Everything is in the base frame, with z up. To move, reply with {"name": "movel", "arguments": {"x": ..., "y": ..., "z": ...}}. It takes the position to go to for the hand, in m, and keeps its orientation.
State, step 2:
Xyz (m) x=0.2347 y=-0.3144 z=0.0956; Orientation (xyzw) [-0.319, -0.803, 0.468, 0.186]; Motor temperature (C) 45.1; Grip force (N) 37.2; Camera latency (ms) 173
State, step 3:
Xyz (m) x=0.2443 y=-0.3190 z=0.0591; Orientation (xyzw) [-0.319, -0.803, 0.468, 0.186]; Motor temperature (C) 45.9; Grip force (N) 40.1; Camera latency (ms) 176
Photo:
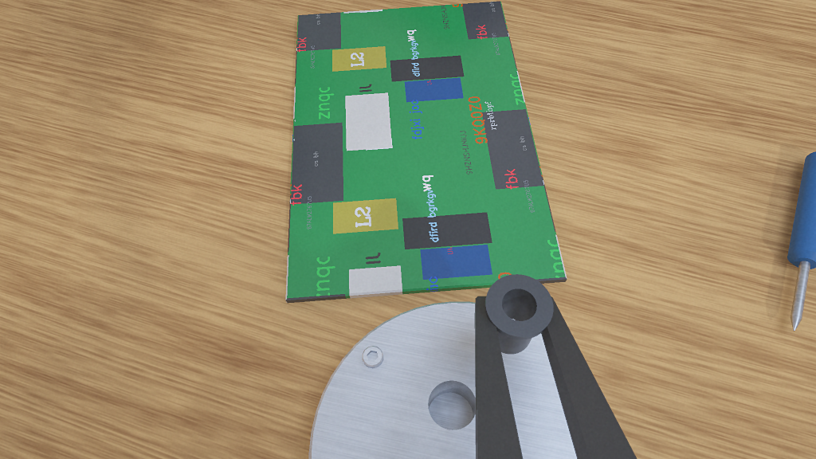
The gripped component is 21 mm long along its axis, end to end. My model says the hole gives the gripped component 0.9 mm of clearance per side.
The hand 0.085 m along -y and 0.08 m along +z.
{"name": "movel", "arguments": {"x": 0.2443, "y": -0.4040, "z": 0.1391}}
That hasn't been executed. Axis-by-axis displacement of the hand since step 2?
x=0.0096 y=-0.0046 z=-0.0365
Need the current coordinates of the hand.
x=0.2443 y=-0.3190 z=0.0591
